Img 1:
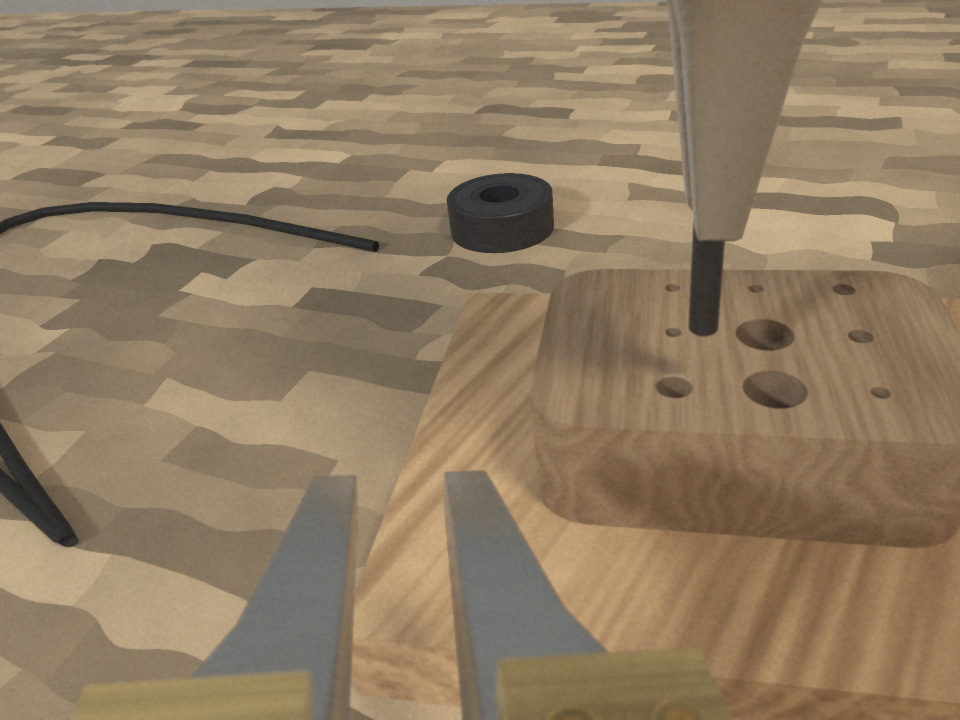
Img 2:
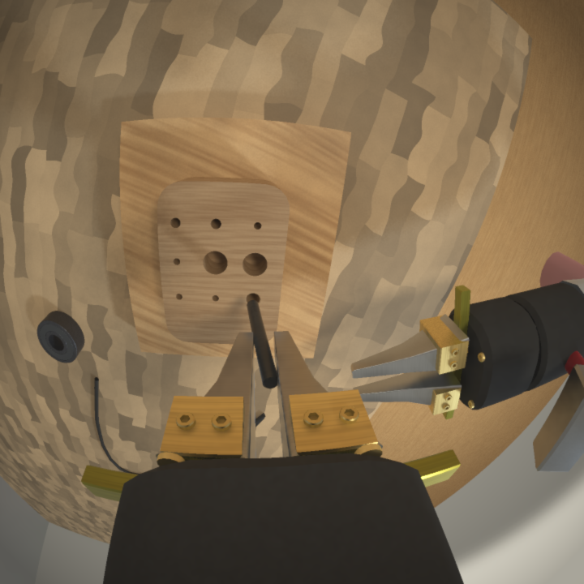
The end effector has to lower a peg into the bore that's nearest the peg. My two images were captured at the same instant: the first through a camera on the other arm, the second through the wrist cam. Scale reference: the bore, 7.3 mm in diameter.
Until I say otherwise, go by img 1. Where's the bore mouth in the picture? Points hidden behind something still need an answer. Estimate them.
(674, 385)

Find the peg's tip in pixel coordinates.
(703, 329)

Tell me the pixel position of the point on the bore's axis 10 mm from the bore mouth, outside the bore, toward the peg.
(676, 345)

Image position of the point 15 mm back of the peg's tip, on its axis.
(707, 266)

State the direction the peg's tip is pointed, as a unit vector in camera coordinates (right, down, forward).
[0.14, 0.74, 0.66]

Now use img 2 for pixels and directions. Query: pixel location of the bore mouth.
(252, 299)

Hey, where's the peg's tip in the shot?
(252, 304)

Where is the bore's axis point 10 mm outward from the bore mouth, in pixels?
(253, 309)

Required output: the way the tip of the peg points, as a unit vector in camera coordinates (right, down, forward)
[-0.23, -0.48, 0.85]

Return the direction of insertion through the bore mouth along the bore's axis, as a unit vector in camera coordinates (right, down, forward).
[-0.13, -0.45, 0.88]

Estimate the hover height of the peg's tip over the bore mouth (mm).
13.7 mm

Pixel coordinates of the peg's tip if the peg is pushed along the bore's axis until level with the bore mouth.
(252, 291)

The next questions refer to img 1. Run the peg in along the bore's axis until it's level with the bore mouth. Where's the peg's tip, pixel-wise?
(698, 384)

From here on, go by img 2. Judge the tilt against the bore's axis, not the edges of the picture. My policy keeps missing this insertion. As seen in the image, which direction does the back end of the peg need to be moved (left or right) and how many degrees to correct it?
Left, 6 degrees

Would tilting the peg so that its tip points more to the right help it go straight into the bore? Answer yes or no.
yes

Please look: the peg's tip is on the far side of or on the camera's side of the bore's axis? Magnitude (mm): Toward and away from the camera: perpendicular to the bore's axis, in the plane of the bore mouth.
Camera's side, 4.9 mm

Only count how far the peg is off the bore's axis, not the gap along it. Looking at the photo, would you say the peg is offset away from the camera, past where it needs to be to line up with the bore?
No

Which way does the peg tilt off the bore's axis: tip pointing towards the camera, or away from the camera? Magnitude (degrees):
Towards, 2°
